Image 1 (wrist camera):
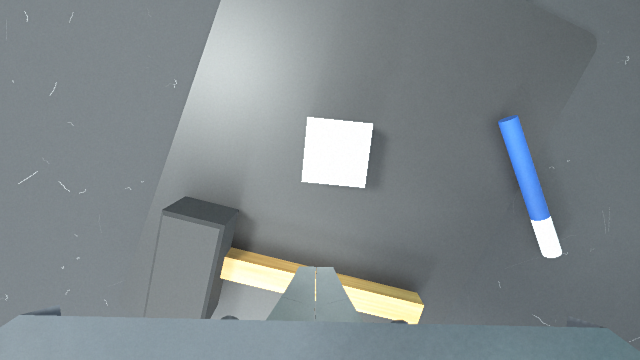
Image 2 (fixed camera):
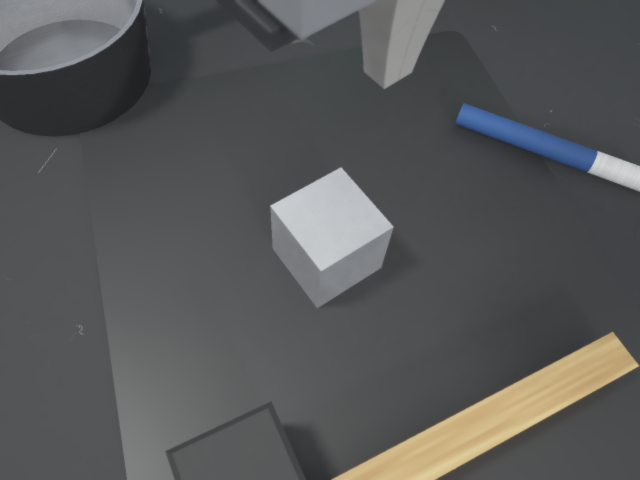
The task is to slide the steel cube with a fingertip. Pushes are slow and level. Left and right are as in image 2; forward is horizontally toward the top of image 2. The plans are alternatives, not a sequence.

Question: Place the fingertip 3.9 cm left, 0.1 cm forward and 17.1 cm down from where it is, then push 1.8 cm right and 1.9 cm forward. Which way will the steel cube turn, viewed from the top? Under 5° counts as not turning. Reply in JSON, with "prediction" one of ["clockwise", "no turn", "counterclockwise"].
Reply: {"prediction": "no turn"}

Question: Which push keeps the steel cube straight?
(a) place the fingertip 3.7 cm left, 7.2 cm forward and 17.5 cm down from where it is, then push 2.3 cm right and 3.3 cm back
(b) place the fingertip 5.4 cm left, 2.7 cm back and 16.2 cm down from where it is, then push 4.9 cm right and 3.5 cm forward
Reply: (a)

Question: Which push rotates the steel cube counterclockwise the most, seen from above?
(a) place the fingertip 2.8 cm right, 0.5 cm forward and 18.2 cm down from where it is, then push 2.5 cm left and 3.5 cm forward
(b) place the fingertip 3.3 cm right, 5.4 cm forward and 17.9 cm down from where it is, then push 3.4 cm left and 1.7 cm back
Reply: (a)

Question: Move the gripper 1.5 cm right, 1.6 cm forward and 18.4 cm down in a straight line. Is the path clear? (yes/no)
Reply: no

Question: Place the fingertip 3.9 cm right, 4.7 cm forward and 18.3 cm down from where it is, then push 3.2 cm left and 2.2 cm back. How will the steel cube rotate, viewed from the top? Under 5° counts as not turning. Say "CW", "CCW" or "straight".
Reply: CW

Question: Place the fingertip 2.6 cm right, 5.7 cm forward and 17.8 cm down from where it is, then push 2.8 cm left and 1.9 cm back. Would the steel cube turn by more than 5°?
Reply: No.

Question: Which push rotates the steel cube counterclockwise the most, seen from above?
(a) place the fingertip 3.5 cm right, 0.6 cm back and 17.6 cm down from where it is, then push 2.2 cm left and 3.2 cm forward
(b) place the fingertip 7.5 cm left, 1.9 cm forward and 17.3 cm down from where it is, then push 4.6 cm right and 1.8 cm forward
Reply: (a)

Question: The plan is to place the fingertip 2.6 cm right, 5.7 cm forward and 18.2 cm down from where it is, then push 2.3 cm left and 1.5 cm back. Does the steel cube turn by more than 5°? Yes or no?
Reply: No
